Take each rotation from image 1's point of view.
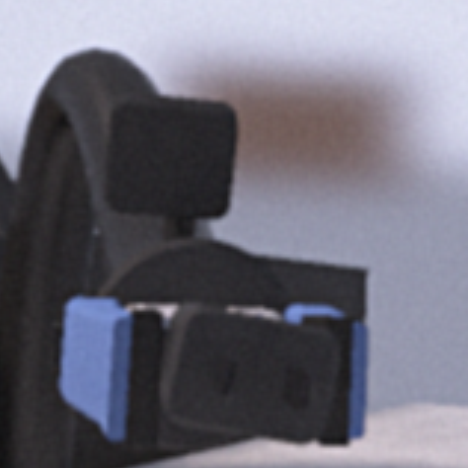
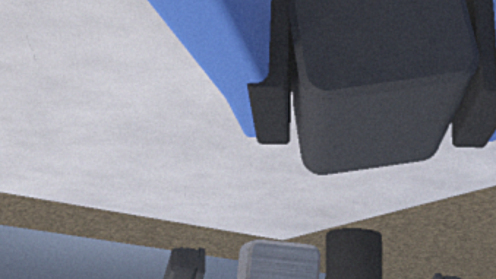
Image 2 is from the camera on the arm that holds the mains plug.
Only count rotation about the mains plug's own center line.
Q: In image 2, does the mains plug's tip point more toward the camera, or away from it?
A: Away
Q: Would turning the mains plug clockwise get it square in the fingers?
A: No
